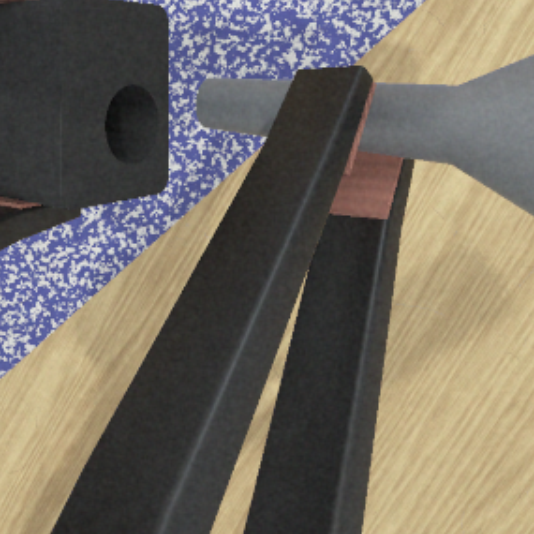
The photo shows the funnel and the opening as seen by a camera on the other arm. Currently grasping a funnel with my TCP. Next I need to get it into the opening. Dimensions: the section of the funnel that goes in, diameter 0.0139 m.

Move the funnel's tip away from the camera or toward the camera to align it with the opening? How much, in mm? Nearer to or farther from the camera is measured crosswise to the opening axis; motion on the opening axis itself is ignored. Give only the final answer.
Toward, 13.9 mm

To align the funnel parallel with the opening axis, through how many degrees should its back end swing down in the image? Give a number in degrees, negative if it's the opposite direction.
-3

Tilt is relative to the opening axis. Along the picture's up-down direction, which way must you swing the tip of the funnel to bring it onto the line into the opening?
Downward

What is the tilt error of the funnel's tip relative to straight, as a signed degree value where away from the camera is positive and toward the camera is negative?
-5°
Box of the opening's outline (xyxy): [105, 84, 158, 164]
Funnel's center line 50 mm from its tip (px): [458, 125]
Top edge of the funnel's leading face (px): [211, 77]
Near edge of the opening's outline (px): [105, 123]
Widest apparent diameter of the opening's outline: 80 px
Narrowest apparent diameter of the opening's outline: 53 px
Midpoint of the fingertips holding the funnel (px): [358, 107]
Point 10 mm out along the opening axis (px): [169, 126]
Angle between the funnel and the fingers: 90 deg
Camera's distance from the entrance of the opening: 14.6 cm
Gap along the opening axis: 9.6 mm
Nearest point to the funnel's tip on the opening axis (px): [168, 126]
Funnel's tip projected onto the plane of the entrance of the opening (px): [174, 101]
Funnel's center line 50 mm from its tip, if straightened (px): [452, 109]
